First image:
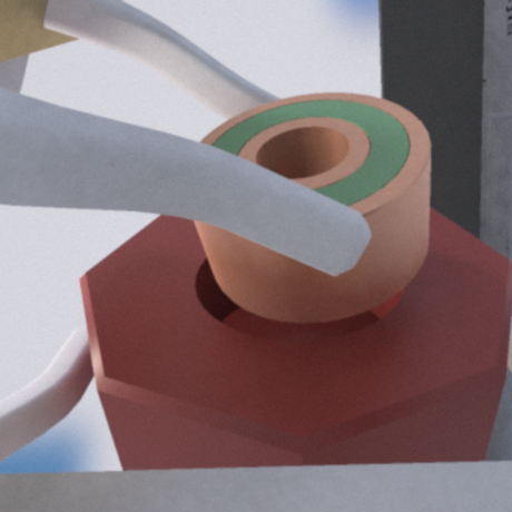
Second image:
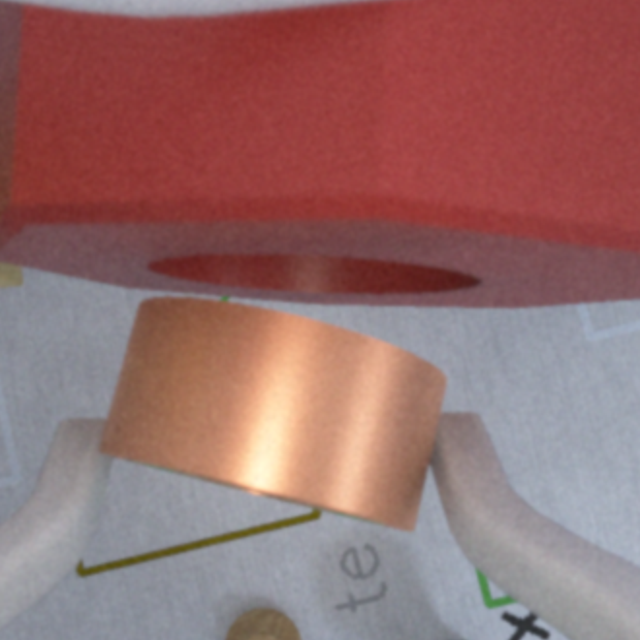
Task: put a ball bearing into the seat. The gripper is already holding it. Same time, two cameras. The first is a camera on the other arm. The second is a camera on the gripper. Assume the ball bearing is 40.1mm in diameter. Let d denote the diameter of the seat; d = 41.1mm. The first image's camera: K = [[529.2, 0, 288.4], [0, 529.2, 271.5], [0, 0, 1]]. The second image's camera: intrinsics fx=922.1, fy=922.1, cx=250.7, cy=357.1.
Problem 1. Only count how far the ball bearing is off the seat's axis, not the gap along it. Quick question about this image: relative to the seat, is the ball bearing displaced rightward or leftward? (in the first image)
It's displaced rightward.
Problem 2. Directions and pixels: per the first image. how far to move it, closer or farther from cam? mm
farther, 1.9 mm
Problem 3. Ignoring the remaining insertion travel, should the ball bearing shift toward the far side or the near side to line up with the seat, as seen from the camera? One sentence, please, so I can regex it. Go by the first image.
It should shift toward the far side.
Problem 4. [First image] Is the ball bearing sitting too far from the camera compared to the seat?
No
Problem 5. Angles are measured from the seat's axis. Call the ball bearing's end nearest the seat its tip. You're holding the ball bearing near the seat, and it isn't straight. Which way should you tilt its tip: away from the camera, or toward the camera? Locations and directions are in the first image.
toward
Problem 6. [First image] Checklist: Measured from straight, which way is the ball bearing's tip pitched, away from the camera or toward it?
The tip is pitched 11.3° away from the camera.
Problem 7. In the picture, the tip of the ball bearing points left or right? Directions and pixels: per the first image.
right
